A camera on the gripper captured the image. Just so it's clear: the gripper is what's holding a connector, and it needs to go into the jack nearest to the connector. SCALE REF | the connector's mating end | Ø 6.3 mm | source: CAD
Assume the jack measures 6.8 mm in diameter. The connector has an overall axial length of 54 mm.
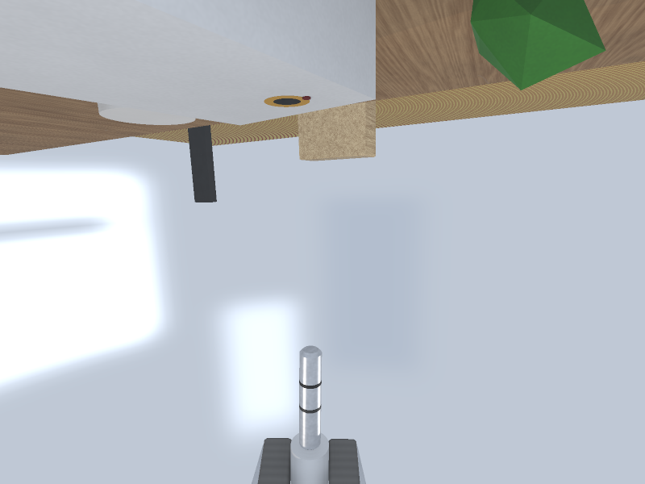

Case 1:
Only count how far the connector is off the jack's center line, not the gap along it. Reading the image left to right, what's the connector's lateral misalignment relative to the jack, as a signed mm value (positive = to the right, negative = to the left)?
+3.6 mm
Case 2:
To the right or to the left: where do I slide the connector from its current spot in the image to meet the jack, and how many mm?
To the left, 3.6 mm
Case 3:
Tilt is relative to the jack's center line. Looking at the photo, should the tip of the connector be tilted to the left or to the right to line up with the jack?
To the left.
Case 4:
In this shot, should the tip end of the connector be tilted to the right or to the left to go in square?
It should be tilted to the left.
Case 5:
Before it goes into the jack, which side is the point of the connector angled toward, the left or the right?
It's angled toward the right.
